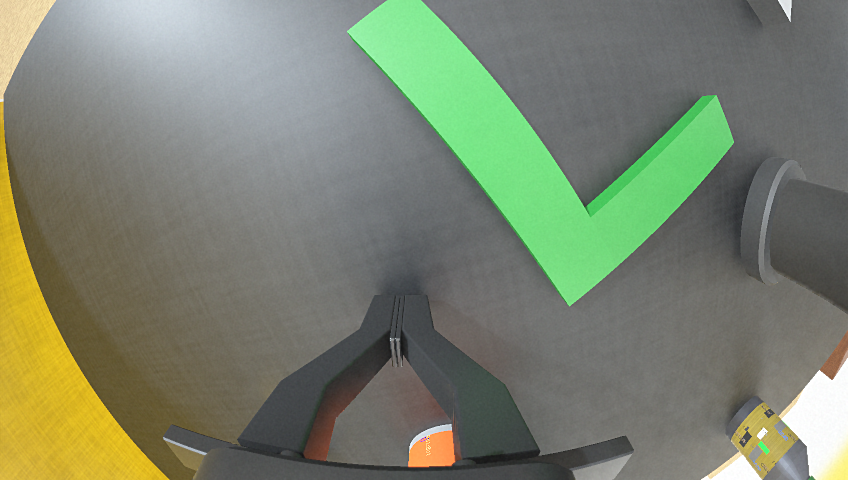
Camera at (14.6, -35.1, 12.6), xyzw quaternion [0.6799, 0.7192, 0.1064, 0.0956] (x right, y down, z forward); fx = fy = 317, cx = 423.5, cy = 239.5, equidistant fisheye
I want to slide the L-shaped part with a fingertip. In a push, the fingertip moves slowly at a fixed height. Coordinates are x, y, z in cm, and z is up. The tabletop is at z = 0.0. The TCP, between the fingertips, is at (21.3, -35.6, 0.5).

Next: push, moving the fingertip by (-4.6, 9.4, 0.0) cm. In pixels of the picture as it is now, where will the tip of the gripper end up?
(616, 219)

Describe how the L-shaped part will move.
It slides, and turns counterclockwise by about 25° (seen from above).

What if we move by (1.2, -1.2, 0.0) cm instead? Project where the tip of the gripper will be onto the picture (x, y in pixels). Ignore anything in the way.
(374, 329)
